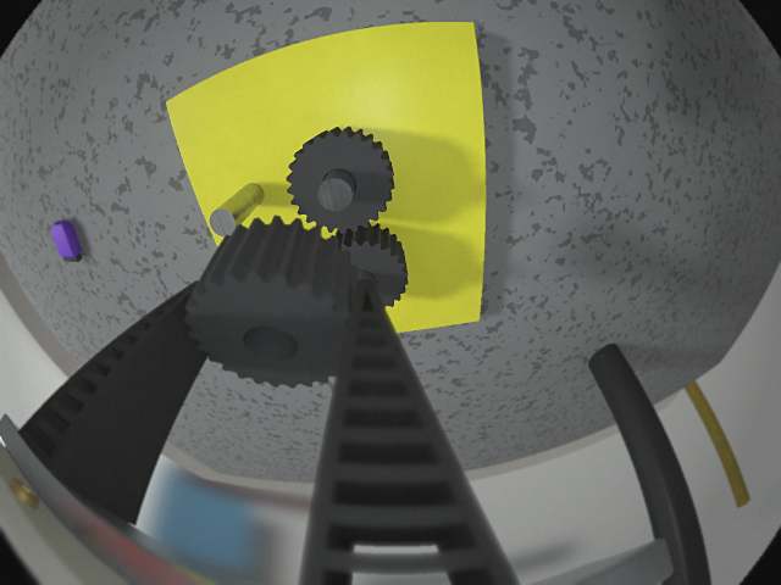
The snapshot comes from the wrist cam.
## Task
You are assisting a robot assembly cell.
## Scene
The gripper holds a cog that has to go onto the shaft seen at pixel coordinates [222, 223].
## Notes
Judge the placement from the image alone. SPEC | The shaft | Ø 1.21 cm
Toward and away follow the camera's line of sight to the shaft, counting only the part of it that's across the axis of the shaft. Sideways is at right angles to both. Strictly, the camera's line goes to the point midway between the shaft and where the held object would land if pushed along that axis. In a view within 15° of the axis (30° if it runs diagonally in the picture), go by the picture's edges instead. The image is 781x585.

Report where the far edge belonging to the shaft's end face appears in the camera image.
(216, 233)
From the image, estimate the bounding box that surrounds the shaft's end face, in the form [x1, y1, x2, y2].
[209, 209, 235, 236]
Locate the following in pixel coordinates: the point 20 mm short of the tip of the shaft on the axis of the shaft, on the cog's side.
(197, 249)
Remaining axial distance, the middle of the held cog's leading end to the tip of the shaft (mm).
31.7 mm
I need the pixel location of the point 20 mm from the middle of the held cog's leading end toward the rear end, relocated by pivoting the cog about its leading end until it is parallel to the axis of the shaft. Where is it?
(263, 336)
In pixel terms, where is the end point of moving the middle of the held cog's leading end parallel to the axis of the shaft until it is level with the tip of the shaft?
(306, 232)
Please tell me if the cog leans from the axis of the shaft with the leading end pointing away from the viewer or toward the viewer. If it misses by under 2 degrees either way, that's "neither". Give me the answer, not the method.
neither
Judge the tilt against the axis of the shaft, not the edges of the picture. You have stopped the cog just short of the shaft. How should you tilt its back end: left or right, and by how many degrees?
Left, 6°
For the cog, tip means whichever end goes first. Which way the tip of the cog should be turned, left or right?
It should be turned to the right.
